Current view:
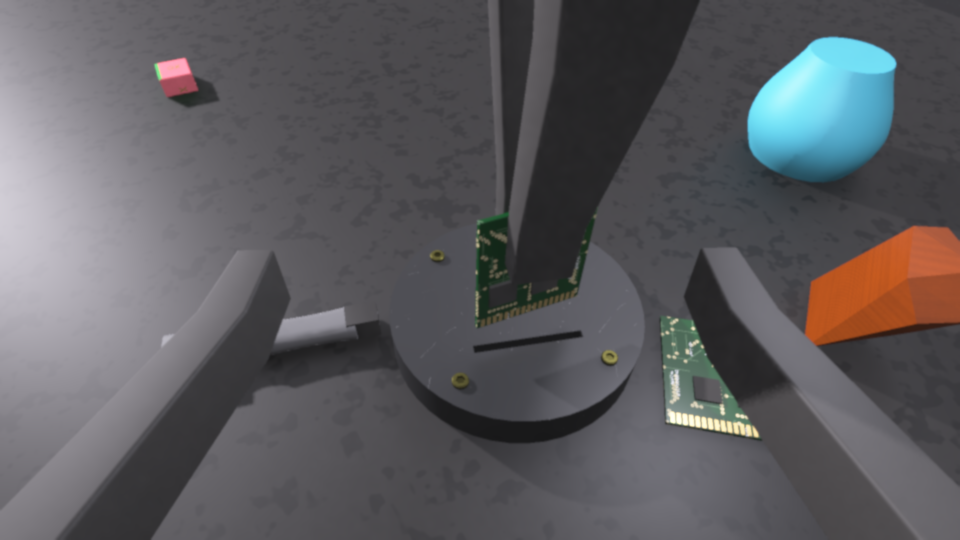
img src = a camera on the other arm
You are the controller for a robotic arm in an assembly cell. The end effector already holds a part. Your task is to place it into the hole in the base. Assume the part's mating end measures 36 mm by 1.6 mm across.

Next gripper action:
Roll the part 12 degrees clockwise, as seen from its top. Shift the part 1.8 mm to the right and 4.5 mm toward the viewer. Then slide it straight in.

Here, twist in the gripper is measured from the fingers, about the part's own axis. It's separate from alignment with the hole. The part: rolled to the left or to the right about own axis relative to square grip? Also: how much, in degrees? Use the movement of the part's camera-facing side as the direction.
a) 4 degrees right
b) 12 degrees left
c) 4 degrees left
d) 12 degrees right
d

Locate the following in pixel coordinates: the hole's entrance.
(528, 341)

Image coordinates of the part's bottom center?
(527, 310)

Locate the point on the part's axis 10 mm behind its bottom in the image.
(530, 290)

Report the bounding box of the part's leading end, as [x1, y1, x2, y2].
[475, 293, 577, 329]

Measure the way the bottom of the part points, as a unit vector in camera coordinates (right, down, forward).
[-0.02, 0.68, 0.73]

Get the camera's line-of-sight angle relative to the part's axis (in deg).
39 degrees

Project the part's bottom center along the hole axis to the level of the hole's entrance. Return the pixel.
(524, 329)

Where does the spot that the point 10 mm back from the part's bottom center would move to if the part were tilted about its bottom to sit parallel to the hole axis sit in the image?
(530, 290)

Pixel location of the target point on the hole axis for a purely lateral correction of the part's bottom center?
(531, 322)
